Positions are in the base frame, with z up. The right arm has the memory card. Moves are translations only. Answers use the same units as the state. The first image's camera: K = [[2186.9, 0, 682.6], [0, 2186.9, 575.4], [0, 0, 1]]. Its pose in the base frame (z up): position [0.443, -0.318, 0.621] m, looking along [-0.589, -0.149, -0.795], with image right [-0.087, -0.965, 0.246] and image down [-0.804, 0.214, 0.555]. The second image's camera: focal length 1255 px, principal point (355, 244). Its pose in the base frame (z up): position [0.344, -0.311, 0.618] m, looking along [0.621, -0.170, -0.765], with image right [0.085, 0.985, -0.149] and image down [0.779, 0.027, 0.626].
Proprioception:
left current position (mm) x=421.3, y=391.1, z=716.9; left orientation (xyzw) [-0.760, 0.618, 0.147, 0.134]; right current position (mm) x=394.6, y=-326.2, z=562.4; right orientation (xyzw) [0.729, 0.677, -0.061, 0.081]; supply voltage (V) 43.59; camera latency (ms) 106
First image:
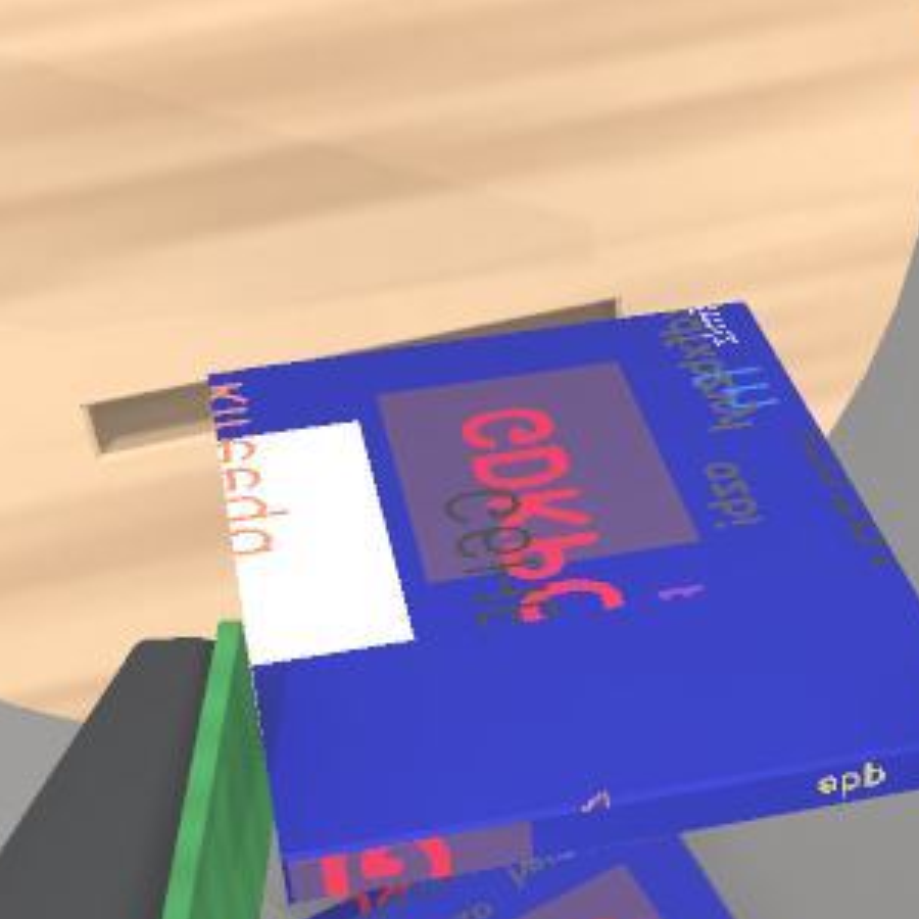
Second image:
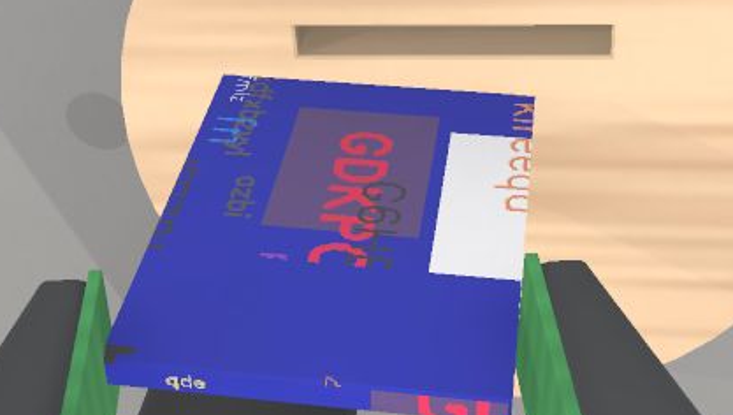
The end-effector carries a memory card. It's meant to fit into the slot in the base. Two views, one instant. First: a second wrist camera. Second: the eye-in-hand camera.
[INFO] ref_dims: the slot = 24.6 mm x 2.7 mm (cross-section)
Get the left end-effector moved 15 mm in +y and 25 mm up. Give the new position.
x=421.3, y=406.1, z=741.9
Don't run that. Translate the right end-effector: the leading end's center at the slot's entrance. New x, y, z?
x=392.3, y=-320.9, z=558.3
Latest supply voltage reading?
43.59 V
